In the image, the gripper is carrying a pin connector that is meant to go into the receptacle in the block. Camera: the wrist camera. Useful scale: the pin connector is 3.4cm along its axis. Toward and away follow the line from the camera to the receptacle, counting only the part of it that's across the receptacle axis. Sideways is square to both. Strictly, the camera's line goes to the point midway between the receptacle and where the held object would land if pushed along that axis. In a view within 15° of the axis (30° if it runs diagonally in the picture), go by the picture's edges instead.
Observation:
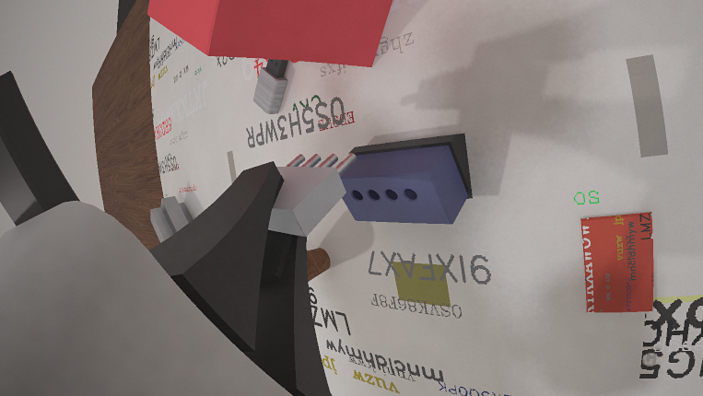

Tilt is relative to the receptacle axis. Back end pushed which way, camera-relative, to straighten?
Away from the camera.
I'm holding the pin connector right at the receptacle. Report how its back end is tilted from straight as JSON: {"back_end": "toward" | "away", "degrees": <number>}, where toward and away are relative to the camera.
{"back_end": "toward", "degrees": 4}
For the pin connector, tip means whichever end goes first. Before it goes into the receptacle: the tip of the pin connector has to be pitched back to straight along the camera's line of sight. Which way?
Toward the lens
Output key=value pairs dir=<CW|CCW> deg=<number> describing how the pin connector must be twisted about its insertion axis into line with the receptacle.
dir=CCW deg=7
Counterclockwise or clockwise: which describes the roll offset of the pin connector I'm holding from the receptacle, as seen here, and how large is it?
Clockwise, 7°.
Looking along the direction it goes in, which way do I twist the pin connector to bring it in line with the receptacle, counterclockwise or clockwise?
Twist it 7° counterclockwise.
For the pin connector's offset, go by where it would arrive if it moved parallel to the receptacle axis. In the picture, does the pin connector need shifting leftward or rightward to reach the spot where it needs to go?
It needs shifting rightward.
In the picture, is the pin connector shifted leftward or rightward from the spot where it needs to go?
It's shifted leftward.
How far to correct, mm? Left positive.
-23.2 mm
